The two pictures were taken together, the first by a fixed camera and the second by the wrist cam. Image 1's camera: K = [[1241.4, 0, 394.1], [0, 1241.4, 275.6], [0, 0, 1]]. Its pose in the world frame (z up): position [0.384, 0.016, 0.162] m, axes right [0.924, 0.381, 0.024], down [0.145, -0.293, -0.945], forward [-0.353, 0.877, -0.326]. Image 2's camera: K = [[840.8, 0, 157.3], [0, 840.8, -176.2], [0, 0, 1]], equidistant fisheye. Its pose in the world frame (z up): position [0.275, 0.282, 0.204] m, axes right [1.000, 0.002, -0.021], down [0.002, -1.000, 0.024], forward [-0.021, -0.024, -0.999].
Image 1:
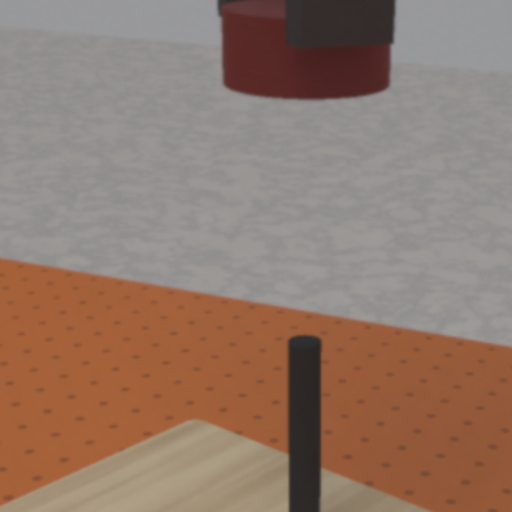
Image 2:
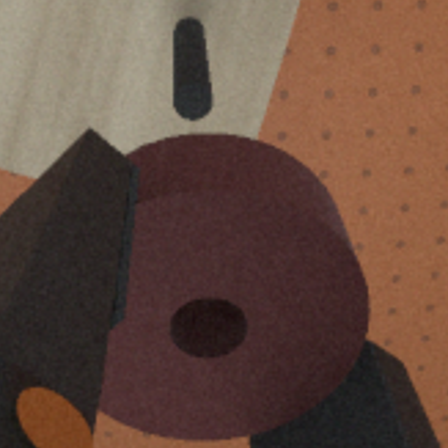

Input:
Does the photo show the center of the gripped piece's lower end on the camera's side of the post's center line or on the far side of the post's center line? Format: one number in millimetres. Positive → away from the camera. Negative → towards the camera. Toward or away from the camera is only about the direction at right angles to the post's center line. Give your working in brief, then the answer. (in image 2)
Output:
Image 2: leading end at [204, 257], post at [193, 102]
Image 1: leading end at [306, 84], post at [304, 340]
Let g be the gap along the axis, d the offset away from image 2's camera, and s the offset to the right in image 2
s ≈ 0.3 mm
In image 2 it looks 18.5 mm out along the axis: 0.35 g + 0.94 d = 18.5
In image 1 it looks 49.6 mm out along the axis: 0.93 g - 0.35 d - 0.14 s = 49.6
Solving: g = 53.3 mm, d = -0.2 mm
Answer: -0.2
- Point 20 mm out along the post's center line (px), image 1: [304, 249]
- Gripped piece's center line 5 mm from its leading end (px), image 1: [306, 58]
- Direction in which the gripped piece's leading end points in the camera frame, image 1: [-0.02, 0.95, 0.33]
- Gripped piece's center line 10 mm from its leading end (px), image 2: [207, 304]
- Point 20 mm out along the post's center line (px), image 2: [195, 146]
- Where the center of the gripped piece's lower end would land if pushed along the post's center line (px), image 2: [195, 101]
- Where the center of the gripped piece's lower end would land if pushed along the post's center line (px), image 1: [306, 341]
